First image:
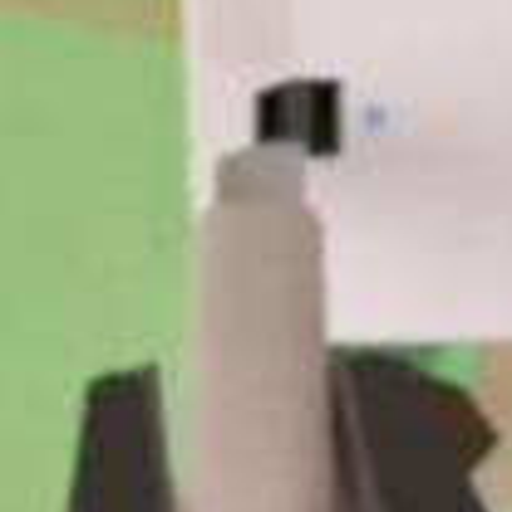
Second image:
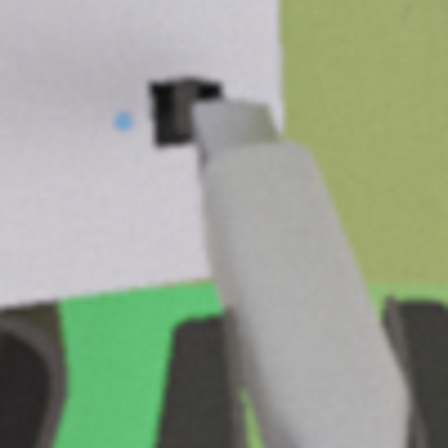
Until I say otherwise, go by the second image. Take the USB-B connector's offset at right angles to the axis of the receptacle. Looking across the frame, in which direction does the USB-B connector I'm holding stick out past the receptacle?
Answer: To the right.

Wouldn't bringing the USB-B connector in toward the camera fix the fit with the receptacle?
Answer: No

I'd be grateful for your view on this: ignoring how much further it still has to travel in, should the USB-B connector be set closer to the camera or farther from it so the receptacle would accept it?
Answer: farther
